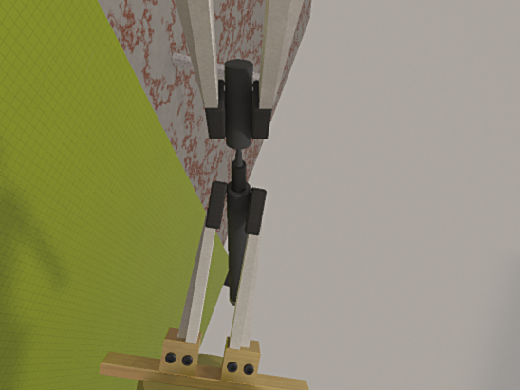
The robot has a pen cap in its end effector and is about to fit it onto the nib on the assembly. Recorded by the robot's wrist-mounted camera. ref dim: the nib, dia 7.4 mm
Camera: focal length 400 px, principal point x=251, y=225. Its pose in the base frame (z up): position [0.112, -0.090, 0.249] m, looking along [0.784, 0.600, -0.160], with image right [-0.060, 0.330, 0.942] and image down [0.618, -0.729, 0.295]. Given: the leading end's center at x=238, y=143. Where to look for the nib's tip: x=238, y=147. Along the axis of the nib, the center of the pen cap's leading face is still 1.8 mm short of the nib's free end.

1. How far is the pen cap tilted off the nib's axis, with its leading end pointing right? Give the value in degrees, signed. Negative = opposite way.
0
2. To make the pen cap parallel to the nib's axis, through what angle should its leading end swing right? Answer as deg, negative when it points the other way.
0
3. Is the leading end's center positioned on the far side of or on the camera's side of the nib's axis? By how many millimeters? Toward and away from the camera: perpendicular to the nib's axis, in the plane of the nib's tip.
Far side, 0.2 mm
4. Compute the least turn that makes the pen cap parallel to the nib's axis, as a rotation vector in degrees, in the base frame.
[0, 3, 9]
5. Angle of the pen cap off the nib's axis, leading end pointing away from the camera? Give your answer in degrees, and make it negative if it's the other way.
-10
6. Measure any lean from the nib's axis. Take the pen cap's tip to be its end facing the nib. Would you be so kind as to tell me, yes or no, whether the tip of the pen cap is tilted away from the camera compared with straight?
No
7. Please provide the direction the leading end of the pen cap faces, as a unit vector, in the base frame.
[0.98, -0.16, 0.09]
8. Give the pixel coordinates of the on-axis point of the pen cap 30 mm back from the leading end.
x=238, y=72
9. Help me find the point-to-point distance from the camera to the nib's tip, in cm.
17.4 cm
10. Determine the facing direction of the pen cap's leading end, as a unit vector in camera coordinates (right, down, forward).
[-0.03, 0.75, 0.66]
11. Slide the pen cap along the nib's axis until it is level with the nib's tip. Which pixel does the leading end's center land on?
x=238, y=146
